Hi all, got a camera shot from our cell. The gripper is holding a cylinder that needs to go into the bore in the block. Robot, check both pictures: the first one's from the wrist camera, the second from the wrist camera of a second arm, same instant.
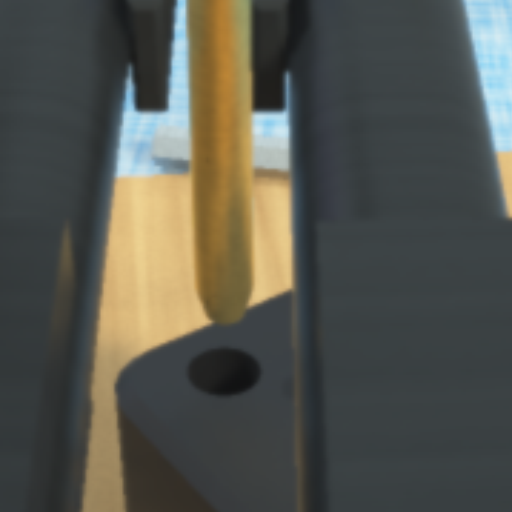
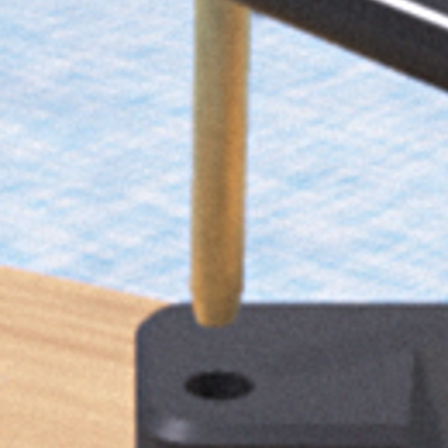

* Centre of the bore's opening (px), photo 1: (224, 371)
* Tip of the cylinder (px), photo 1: (224, 311)
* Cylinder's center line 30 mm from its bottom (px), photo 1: (219, 39)
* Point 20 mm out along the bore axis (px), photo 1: (221, 208)
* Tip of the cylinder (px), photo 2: (215, 319)
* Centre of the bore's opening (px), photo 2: (218, 385)
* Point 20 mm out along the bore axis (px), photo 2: (223, 204)
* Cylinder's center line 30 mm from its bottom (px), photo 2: (222, 36)
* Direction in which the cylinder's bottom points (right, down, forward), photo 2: [0.01, 0.90, 0.43]
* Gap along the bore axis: 7 mm
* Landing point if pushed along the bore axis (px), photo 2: (214, 383)
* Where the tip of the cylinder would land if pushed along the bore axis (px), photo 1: (225, 367)
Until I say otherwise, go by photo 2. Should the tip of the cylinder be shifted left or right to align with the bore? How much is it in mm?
0 mm
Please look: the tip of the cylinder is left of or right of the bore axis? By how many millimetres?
0 mm
